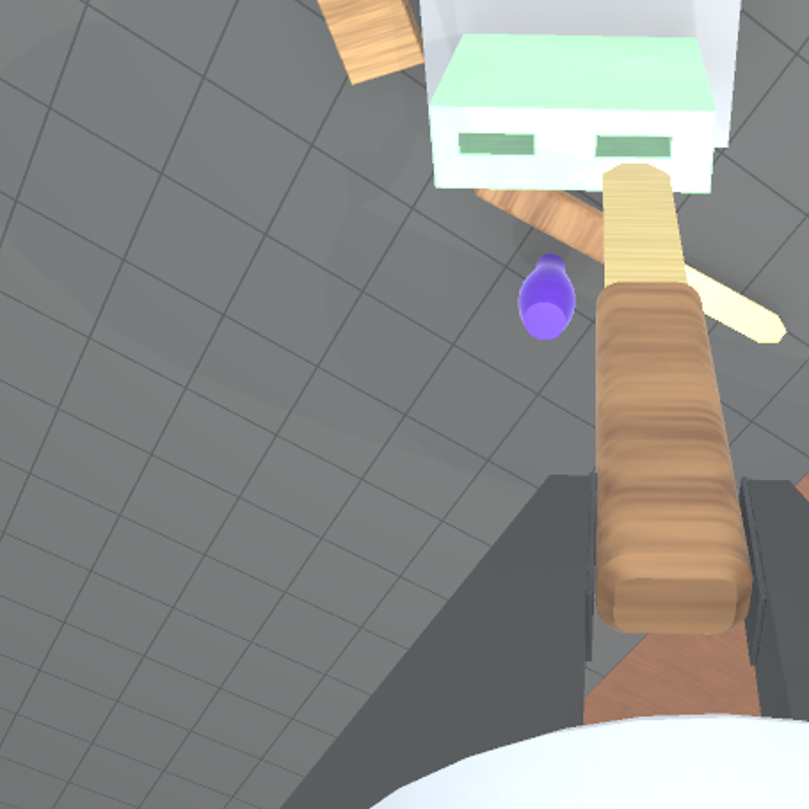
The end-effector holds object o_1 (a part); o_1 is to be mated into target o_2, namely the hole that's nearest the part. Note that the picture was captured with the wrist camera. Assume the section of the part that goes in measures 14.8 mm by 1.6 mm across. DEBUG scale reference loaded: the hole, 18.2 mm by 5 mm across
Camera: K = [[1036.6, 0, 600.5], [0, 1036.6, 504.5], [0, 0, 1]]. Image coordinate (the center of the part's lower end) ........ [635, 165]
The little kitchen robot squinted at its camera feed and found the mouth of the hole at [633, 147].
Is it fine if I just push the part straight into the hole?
Yes. It's lined up and straight, so slide it straight in.
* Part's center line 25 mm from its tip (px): [638, 205]
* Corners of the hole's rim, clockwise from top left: [596, 136], [671, 137], [670, 158], [595, 156]
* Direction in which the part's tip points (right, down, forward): [0.00, -0.60, 0.80]
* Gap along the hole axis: 16 mm
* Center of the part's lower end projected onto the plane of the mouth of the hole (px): [633, 143]
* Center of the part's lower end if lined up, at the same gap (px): [634, 169]
